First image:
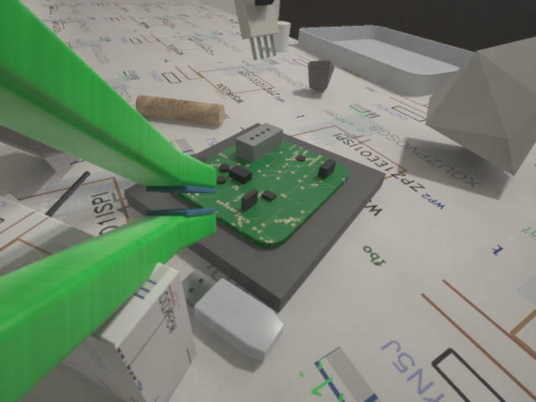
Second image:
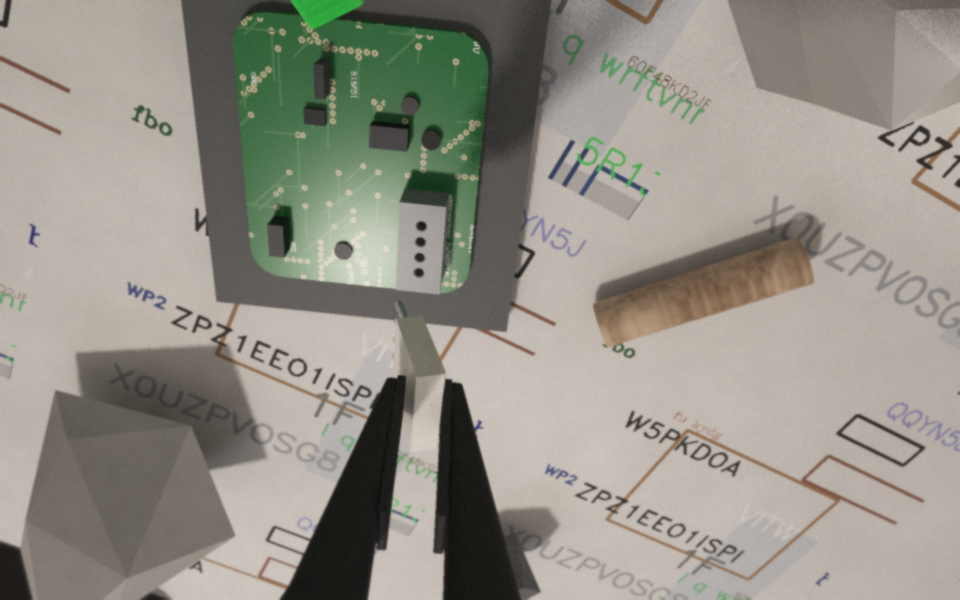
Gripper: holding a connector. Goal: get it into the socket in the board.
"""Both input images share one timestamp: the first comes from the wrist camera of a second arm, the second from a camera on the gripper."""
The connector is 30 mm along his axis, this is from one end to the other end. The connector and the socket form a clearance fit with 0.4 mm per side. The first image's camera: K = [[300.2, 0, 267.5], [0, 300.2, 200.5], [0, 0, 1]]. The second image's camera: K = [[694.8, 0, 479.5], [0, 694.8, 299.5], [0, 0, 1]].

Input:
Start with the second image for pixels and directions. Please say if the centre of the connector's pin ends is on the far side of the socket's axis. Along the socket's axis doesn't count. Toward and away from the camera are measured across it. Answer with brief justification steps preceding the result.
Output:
The second image: tip at (397, 329), socket at (420, 249)
The first image: tip at (265, 58), socket at (260, 133)
Let g be the gap along the axis, d the offset away from the second image's camera, and s the offset to the right in the second image
s ≈ -0.1 mm
In the second image it looks 20.1 mm out along the axis: 0.46 g + 0.89 d = 20.1
In the first image it looks 37.3 mm out along the axis: 0.89 g + 0.3 d + 0.34 s = 37.3
Solving: g = 41.6 mm, d = 1.1 mm
Final answer: yes
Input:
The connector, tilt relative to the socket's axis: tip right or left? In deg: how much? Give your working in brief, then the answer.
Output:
Tip at (397, 329)
30 mm back along its center line: (427, 413)
If it were straight, that would be at (375, 409)
The difference has a component of 51.6 px right
At about 4.86 px/mm, that's 51.6 / 4.86 = 10.6 mm
Its back end leans asin(10.6 / 30) = 21° that way, so its tip points left
Final answer: 21 degrees left
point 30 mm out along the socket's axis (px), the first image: (262, 81)
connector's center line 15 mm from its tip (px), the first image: (259, 24)
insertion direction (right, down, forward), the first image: [-0.06, 0.77, 0.64]
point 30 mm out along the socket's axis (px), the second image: (405, 302)
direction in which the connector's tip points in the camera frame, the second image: [-0.30, -0.55, 0.78]
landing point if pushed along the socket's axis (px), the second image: (418, 253)
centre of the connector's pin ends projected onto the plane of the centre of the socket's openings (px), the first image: (261, 133)
